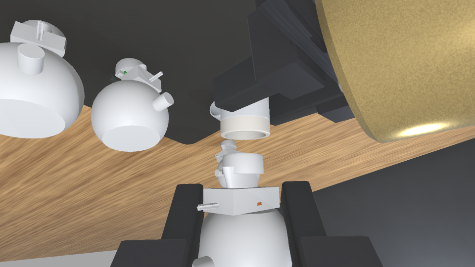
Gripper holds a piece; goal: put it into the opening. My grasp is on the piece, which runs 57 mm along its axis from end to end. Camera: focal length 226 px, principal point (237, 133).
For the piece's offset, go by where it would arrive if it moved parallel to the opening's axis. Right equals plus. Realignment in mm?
1 mm
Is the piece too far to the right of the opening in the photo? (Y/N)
N
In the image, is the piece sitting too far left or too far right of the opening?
Left
